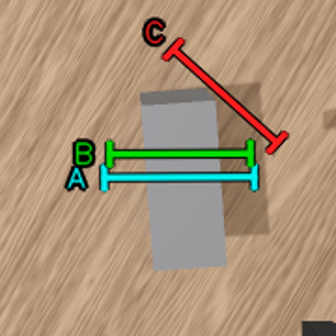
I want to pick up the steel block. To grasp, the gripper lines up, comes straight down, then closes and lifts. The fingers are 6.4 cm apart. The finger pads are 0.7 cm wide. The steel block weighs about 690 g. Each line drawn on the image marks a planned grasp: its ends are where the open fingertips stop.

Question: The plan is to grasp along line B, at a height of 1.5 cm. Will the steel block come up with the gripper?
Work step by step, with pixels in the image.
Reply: Open fingertips: (109, 154) and (250, 153)
Way in: clear.
The fingers overlap it by 2.5 cm from their tips.
Width at the pads: 3.0 cm
Once gripped, the pads press on it head-on.
Weight: about 690 g
Center of mass: (180, 174), 0.8 cm horizontally from the middle of where it's gripped
The pads can hold that.
Answer: Yes.
